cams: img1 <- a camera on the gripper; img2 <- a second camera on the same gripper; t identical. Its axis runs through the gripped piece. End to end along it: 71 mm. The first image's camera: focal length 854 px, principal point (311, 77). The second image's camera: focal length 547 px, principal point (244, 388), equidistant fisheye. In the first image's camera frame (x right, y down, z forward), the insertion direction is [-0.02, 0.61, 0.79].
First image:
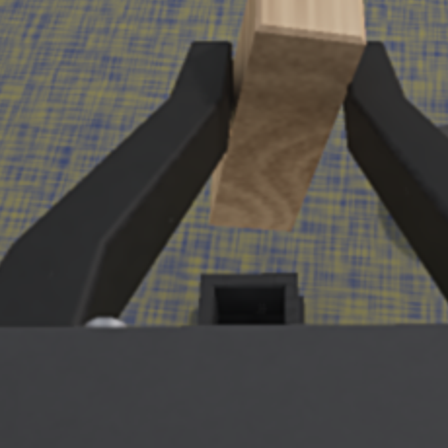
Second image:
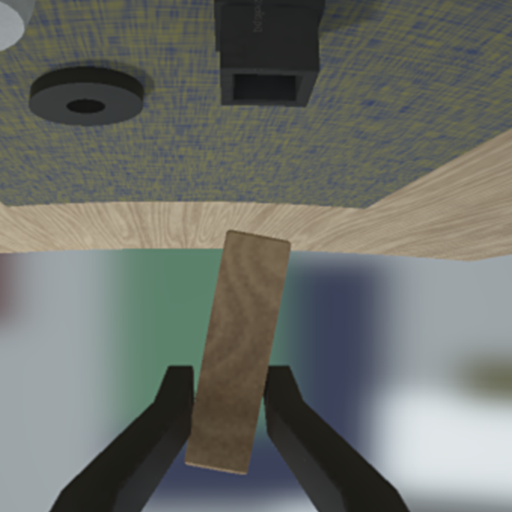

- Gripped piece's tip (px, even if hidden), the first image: (251, 194)
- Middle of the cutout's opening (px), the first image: (248, 319)
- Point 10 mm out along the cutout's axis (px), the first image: (246, 305)
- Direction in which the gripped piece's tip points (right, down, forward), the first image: [-0.20, 0.61, 0.77]
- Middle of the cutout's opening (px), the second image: (266, 89)
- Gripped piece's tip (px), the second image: (258, 239)
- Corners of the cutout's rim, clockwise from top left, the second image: (234, 74), (303, 76), (295, 102), (233, 101)
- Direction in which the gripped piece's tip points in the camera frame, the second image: [0.19, -0.98, -0.12]
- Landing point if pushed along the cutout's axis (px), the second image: (257, 106)
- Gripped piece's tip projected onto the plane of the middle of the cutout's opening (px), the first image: (256, 273)

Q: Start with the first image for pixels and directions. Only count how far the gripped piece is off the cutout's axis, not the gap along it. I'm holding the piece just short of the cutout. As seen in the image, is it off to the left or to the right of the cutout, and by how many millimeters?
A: To the right, 3.3 mm

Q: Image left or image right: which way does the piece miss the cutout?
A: Image right

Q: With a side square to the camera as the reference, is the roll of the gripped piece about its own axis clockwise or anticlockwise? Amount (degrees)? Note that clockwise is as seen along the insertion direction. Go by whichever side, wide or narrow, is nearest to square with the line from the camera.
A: Anticlockwise, 13.1°

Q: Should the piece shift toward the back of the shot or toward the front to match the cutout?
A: Toward the front

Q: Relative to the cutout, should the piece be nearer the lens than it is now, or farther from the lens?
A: Nearer

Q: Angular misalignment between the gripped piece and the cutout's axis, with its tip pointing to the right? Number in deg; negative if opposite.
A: -10.6
